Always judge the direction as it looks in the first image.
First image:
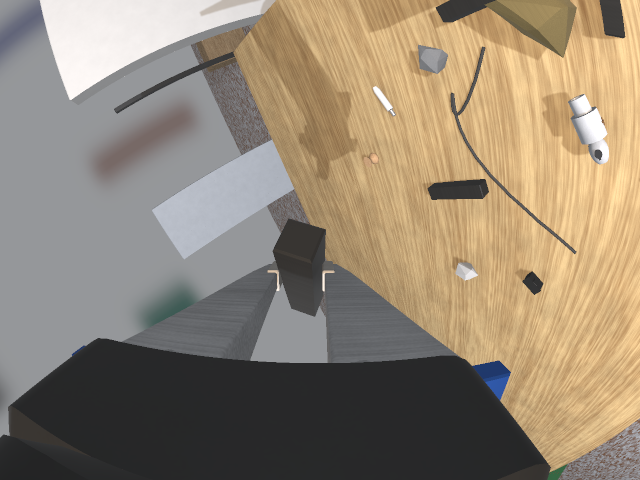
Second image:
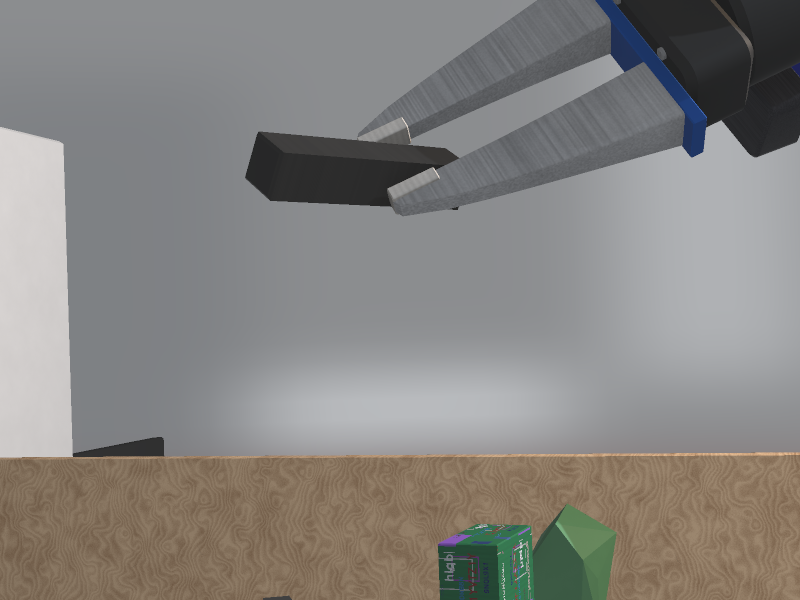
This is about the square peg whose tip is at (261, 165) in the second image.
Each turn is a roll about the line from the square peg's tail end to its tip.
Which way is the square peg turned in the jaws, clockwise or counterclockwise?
clockwise
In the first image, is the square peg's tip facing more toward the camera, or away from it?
away
